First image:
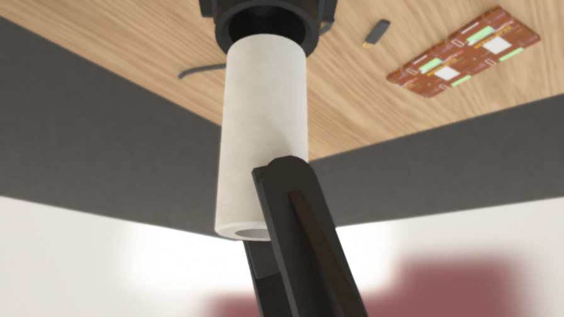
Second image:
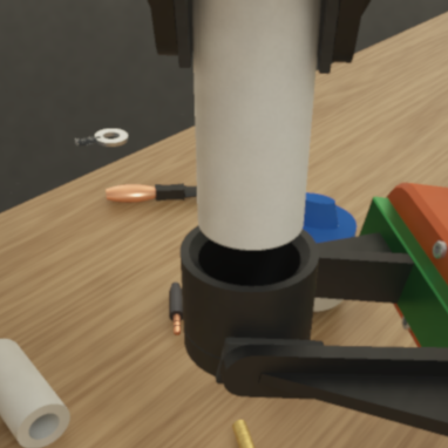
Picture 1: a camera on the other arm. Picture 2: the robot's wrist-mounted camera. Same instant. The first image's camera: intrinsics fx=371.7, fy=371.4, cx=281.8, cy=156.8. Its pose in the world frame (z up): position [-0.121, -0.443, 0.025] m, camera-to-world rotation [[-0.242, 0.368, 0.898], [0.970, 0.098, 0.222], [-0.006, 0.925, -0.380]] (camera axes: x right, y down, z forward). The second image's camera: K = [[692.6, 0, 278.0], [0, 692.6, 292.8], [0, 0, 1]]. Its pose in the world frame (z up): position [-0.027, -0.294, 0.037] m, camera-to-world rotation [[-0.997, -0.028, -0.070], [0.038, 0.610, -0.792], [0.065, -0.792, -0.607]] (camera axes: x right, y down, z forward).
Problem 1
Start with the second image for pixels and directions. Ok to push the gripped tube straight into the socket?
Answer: Yes. It's lined up and straight, so guide it straight in.
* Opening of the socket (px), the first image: (267, 38)
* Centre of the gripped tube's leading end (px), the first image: (266, 60)
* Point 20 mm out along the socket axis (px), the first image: (265, 95)
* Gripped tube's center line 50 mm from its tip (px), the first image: (262, 228)
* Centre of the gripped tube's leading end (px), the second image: (250, 220)
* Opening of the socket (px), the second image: (249, 249)
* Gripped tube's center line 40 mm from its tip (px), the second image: (255, 36)
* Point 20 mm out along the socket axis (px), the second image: (252, 171)
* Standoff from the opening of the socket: 7.9 mm
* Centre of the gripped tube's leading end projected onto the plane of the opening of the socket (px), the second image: (249, 249)
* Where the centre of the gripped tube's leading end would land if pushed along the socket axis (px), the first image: (267, 38)
